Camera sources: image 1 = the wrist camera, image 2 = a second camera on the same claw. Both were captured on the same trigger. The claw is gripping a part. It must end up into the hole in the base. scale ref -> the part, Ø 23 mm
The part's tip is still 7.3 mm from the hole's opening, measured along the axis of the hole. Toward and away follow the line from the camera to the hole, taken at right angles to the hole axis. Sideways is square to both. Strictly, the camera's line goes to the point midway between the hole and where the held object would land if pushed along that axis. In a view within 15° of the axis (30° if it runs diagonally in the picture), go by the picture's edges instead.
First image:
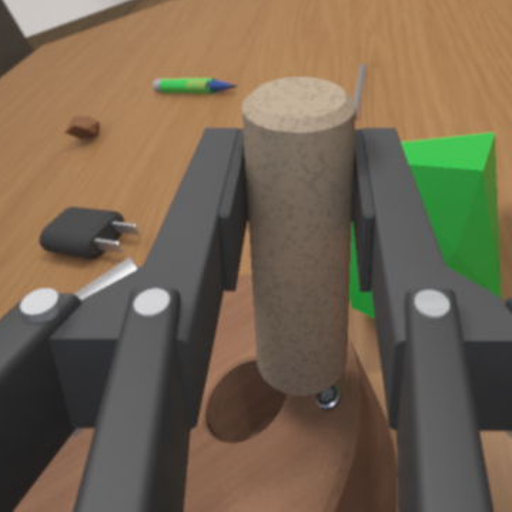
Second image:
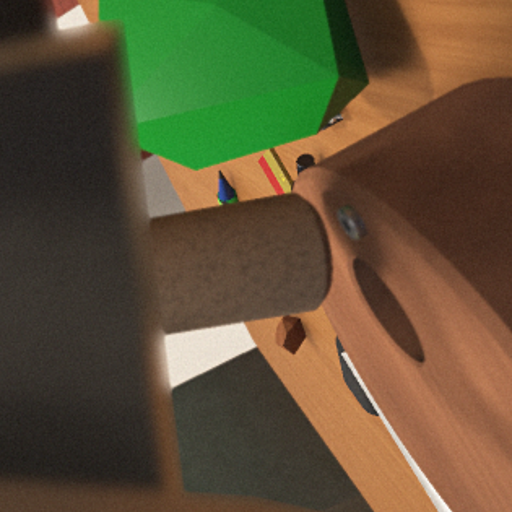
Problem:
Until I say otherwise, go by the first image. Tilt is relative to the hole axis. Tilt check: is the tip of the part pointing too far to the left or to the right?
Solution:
left

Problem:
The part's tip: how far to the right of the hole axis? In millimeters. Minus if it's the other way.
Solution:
+16.8

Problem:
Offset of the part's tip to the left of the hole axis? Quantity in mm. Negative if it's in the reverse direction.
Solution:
-16.8
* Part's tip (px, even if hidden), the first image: (301, 360)
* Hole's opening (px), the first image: (244, 396)
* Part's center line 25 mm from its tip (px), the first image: (301, 285)
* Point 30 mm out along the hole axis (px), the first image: (197, 318)
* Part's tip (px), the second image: (311, 249)
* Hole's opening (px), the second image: (383, 310)
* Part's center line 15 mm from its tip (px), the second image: (232, 263)
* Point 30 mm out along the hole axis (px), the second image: (242, 378)
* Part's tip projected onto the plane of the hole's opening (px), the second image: (348, 231)
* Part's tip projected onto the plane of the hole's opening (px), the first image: (311, 378)

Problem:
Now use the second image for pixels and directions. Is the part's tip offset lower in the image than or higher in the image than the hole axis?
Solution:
Higher

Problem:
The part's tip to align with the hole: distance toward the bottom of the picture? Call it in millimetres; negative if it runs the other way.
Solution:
+16.4
